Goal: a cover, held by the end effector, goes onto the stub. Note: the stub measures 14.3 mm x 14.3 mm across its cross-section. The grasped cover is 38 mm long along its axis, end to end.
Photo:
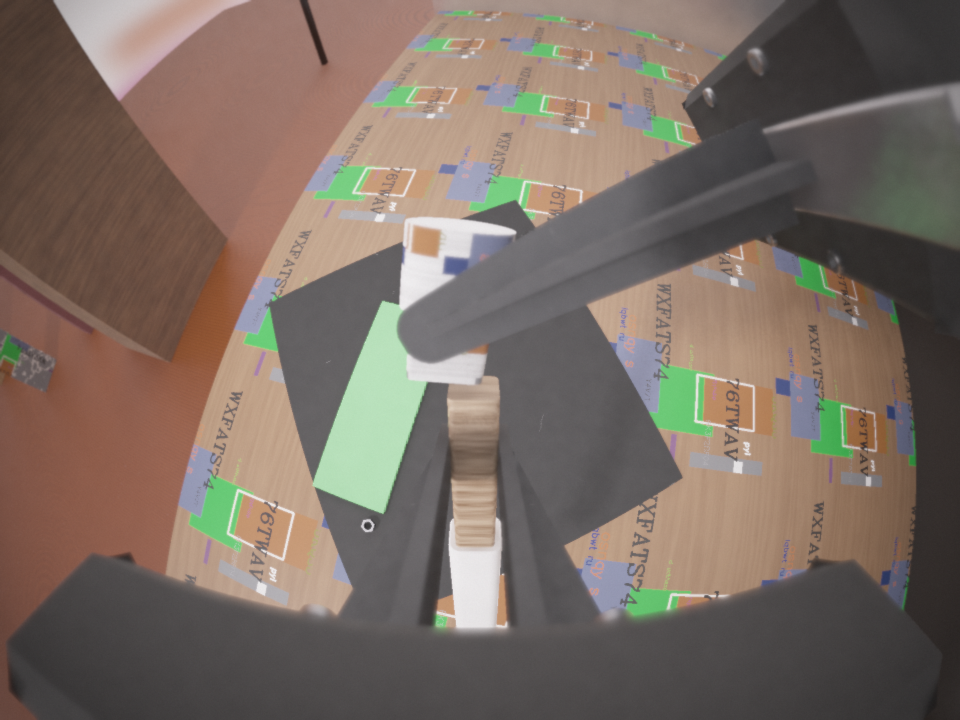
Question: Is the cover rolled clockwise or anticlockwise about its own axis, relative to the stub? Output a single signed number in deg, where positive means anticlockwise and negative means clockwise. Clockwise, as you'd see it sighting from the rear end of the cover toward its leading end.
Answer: 4.9
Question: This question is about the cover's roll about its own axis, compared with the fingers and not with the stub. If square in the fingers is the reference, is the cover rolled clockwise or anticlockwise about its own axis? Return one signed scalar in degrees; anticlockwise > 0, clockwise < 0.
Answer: 21.1
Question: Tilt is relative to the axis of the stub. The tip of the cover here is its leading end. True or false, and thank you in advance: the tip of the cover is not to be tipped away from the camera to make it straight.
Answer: True
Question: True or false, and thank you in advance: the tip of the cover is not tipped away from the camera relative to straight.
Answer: False
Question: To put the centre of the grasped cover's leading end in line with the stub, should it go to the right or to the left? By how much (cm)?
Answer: right, 0.80 cm
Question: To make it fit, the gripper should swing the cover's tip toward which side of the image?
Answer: Right
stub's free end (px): (473, 387)
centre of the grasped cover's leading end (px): (444, 361)
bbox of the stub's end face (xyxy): [446, 376, 500, 400]
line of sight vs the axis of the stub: 61.1°
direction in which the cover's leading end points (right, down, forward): [-0.15, 0.81, 0.57]
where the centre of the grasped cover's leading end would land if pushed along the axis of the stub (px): (445, 390)
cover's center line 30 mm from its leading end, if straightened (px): (440, 249)
